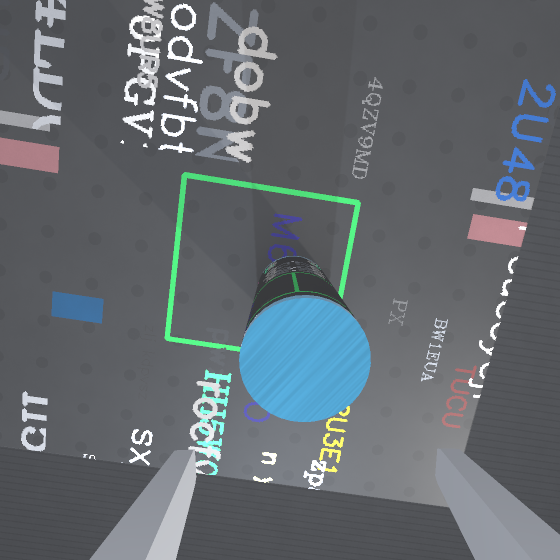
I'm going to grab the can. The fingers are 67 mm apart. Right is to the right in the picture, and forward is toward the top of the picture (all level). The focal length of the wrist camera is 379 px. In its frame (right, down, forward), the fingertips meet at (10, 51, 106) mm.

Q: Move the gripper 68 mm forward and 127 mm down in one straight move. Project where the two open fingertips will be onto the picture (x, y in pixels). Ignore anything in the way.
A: (238, 210) and (355, 210)

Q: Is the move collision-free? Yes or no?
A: Yes

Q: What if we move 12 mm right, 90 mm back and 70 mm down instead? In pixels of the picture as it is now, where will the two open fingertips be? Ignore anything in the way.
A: (256, 530) and (389, 529)

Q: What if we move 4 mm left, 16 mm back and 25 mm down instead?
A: (201, 455) and (391, 454)

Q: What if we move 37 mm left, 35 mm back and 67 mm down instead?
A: (149, 435) and (292, 434)

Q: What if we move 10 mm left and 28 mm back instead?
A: (166, 548) and (395, 547)

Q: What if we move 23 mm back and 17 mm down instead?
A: (209, 492) and (410, 491)

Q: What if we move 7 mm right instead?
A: (221, 463) and (462, 462)

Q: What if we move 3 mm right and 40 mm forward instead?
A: (199, 324) and (458, 322)

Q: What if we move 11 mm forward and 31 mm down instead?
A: (213, 376) and (402, 375)
